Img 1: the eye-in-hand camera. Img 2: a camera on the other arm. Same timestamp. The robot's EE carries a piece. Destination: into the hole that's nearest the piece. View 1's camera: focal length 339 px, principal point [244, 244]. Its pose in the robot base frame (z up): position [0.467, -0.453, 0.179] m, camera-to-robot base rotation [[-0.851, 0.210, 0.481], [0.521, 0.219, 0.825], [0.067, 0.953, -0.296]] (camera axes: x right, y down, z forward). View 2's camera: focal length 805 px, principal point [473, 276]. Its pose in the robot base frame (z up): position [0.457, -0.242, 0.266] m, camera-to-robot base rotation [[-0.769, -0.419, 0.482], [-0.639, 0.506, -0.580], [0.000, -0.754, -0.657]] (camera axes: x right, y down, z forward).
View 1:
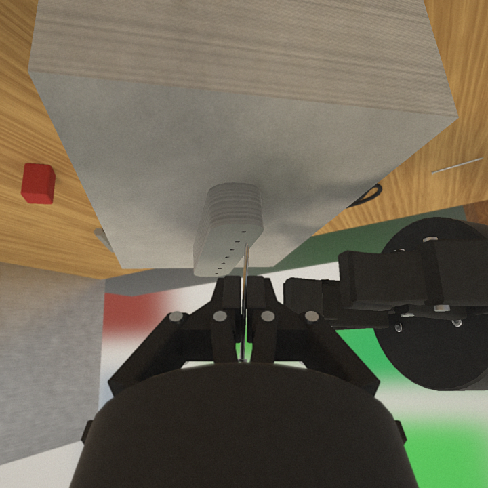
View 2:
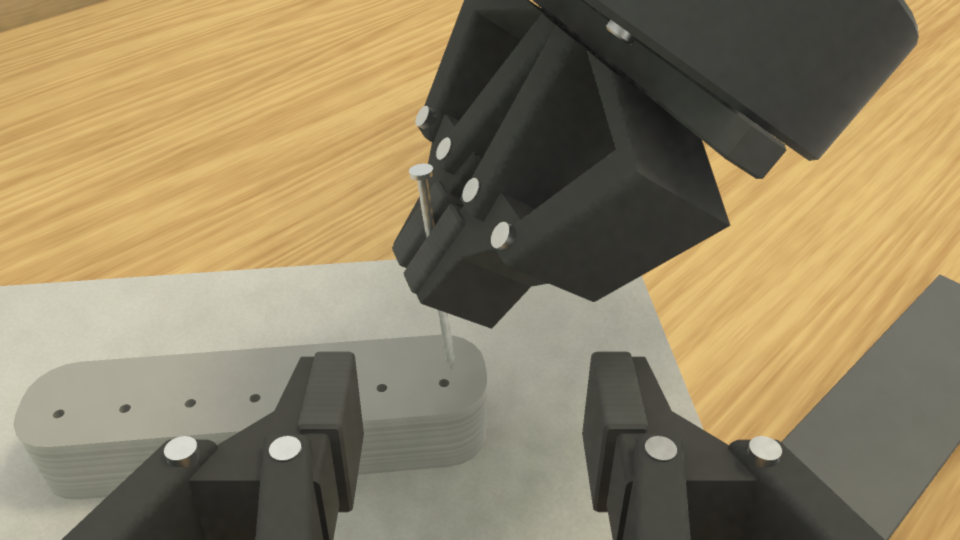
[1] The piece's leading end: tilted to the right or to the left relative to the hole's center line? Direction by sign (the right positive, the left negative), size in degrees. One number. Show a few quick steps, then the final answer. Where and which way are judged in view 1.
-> Leading end at [246, 241]
30 mm back along its center line: [244, 311]
If it were straight, that would be at [252, 310]
The difference has a component of 8.1 px to the left
At about 2.42 px/mm, that's 8.1 / 2.42 = 3.3 mm
Its rear end leans asin(3.3 / 30) = 6° that way, so its leading end points to the right
Final answer: +6

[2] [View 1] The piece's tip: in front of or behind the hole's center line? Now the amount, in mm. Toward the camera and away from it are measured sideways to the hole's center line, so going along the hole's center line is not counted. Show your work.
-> View 1: leading end at [246, 241], hole at [243, 231]
View 2: leading end at [451, 369], hole at [444, 383]
Let g be the gap along the axis, d the offset away from view 1's camera, and s the offset to the right in view 1
s ≈ 1.0 mm
In view 1 it looks 4.2 mm out along the axis: 0.94 g + 0.33 d = 4.2
In view 2 it looks 1.8 mm across the axis (right is positive): -0.95 d + 0.3 s = 1.8
Solving: g = 5.0 mm, d = -1.6 mm
Final answer: 1.6 mm in front

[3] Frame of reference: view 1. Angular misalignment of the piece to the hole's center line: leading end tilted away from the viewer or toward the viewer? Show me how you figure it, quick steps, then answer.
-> If it were straight, the piece would be seen about 72° from end-on
It's seen about 76° from end-on
Its rear end leans 76 - 72 = 4° away from the viewer, so its leading end points toward the viewer
Final answer: Toward
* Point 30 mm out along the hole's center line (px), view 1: [248, 299]
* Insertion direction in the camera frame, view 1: [-0.07, -0.95, 0.30]
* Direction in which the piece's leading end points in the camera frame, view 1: [0.04, -0.97, 0.23]
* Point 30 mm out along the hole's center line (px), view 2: [440, 282]
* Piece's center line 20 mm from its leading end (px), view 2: [440, 297]
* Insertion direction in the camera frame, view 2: [0.00, 0.75, 0.66]
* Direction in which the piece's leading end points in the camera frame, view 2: [0.10, 0.80, 0.59]
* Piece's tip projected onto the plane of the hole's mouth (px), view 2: [452, 384]
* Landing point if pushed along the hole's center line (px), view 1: [246, 230]

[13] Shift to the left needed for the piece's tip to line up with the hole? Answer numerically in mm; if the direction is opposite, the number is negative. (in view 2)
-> +1.8

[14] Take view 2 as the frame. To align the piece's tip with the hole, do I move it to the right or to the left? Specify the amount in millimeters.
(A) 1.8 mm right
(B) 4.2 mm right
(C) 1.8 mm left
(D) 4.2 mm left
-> C
